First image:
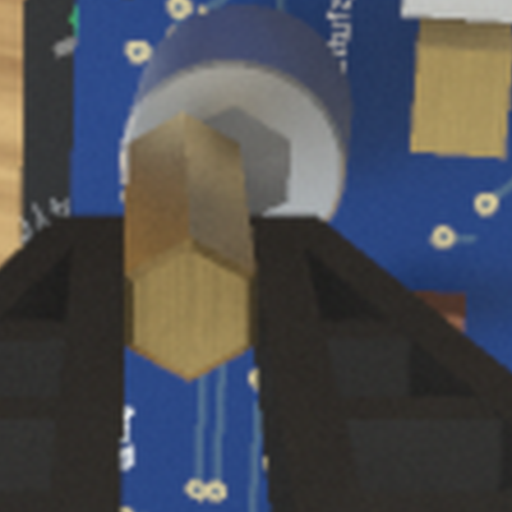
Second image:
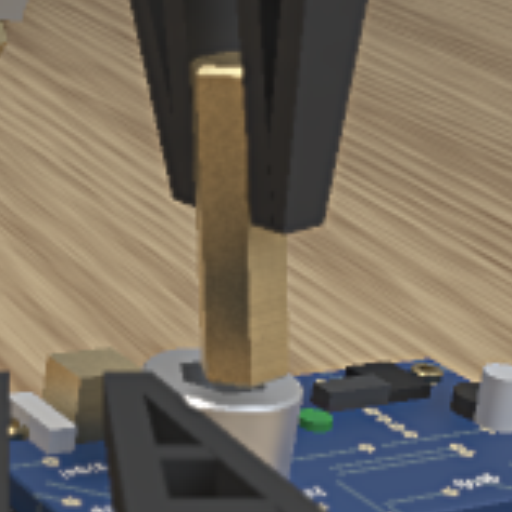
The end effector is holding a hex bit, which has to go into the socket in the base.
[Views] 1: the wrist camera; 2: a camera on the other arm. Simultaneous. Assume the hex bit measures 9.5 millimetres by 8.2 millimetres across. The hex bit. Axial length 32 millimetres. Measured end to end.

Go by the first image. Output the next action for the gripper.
Tilt the hex bit's back end 5° to the left and 9° further from the camera, pivoting on its leading end. Roll it 2° clockwise, as seen from its back end. Move the hex bit 3.5 mm to the right. Then slide it straight in.
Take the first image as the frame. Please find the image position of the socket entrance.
(232, 167)
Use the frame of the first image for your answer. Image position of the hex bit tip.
(182, 172)
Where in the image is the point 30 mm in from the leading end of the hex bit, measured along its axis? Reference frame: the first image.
(189, 302)
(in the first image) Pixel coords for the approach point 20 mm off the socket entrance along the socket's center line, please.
(208, 283)
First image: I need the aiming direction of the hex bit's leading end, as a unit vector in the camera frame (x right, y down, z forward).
[0.00, -0.29, 0.96]
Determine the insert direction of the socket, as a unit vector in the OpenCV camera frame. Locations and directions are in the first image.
[0.11, -0.41, 0.91]
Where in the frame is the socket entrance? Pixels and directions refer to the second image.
(222, 376)
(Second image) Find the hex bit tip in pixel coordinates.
(244, 373)
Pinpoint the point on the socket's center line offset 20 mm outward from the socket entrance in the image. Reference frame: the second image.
(251, 190)
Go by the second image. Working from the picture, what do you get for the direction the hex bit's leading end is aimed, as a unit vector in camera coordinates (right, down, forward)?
[0.06, 0.93, 0.35]
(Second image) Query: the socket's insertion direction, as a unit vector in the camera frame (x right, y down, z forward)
[-0.10, 0.92, 0.37]
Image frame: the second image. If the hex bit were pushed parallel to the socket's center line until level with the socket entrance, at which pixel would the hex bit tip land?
(242, 389)
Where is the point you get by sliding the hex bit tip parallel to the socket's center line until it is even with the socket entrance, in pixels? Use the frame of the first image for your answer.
(184, 163)
